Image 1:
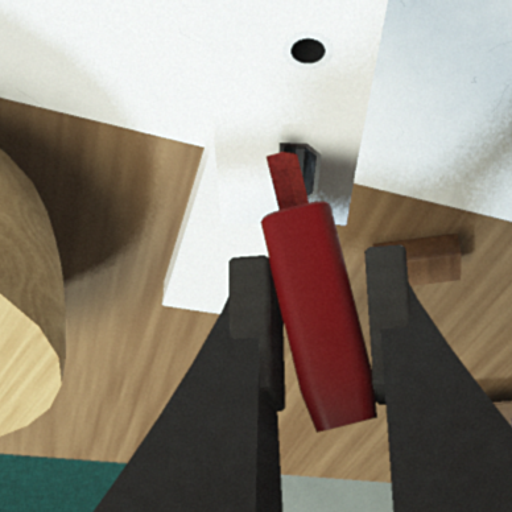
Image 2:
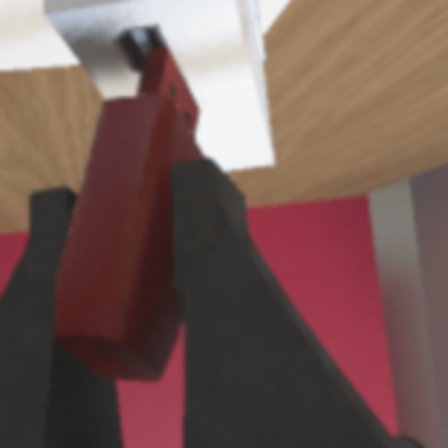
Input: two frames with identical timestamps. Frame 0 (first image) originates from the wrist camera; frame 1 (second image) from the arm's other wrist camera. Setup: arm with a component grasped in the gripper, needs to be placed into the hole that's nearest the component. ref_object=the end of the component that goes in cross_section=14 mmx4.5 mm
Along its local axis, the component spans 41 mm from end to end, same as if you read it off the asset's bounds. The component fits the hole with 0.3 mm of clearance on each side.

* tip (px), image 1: [285, 167]
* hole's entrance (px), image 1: [298, 174]
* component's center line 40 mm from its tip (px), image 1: [346, 421]
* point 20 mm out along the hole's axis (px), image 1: [302, 283]
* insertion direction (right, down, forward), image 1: [-0.06, -0.90, 0.43]
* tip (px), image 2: [171, 79]
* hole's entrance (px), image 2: [145, 52]
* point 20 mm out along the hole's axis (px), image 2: [158, 198]
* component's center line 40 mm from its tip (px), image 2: [110, 355]
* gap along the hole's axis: 2 mm
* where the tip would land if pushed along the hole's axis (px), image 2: [169, 64]
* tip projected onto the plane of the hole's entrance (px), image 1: [284, 155]

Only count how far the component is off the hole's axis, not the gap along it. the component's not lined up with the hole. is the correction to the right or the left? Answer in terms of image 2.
to the left

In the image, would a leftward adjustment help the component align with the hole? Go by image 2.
Yes

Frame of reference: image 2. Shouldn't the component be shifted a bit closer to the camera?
Yes

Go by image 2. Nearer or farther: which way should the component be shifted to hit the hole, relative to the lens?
Nearer

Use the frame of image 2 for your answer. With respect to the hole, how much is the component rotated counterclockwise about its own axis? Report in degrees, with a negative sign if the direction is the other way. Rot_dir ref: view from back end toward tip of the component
10

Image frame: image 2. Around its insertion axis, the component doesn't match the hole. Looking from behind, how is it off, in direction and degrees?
Counter-clockwise by 10°

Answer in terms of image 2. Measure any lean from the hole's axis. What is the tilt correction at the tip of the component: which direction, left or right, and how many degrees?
Left, 15°

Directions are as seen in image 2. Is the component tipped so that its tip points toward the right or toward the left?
Its tip points toward the right.

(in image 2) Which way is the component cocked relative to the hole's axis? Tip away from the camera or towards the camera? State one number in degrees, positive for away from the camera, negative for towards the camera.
14

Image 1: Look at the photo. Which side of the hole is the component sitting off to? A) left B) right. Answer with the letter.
A

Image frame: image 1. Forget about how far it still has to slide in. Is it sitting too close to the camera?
Yes

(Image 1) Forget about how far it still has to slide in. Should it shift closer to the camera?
No
